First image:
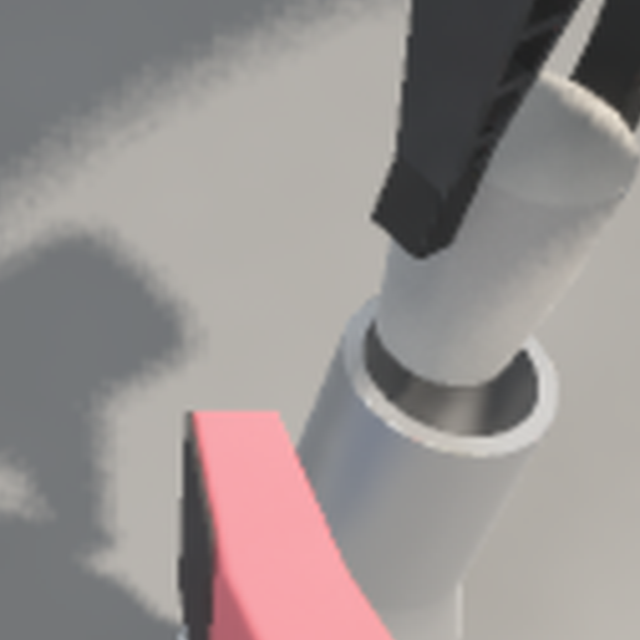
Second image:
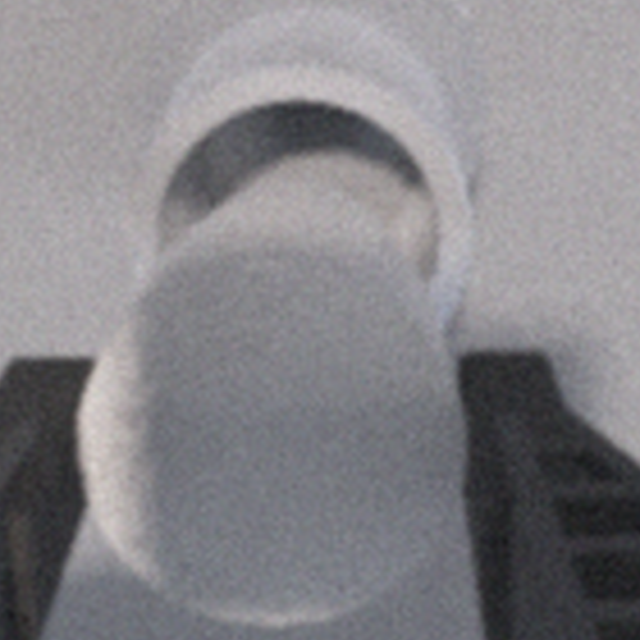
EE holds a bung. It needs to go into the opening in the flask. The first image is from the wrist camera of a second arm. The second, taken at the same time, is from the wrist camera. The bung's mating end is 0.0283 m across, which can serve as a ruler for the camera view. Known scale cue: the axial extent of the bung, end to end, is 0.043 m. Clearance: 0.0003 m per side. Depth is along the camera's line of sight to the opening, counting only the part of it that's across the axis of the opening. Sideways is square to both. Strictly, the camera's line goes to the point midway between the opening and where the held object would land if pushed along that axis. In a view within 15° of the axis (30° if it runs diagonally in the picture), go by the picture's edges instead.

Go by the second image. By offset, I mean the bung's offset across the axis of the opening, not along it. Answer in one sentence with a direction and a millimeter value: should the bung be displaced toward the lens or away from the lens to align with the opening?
It should be displaced 4.0 mm toward the lens.

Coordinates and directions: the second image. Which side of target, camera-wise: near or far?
Far.

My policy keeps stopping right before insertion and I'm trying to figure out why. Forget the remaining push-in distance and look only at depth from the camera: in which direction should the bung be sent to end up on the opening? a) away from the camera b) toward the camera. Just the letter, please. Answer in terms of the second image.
b
